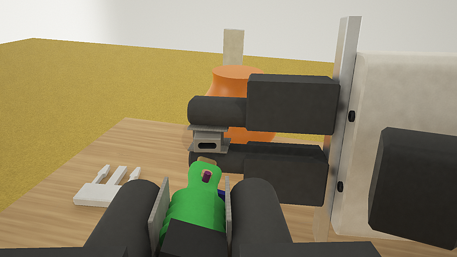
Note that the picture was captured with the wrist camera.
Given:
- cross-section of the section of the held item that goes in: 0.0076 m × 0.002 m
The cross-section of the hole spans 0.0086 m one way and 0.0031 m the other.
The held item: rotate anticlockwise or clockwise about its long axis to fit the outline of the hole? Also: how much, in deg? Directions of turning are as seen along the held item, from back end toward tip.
anticlockwise, 17.2 degrees

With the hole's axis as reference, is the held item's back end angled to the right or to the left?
left

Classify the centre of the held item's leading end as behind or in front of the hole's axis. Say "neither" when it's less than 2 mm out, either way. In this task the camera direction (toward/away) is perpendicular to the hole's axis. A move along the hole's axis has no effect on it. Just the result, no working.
in front

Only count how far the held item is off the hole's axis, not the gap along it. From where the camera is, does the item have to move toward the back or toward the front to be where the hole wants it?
back

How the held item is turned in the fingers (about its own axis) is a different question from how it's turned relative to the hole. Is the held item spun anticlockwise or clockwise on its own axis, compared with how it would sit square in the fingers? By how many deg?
clockwise, 18.3 degrees

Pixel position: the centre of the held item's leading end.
[207, 160]

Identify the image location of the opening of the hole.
[207, 145]

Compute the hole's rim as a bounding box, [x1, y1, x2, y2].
[198, 142, 216, 148]

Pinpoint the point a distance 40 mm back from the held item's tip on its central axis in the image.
[195, 224]

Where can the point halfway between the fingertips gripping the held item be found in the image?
[198, 206]

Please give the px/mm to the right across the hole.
2.2

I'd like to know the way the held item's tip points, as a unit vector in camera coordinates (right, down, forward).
[0.00, -0.31, 0.95]

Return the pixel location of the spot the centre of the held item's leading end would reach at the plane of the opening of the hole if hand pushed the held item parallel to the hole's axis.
[209, 140]

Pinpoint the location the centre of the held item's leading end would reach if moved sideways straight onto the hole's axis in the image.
[204, 166]
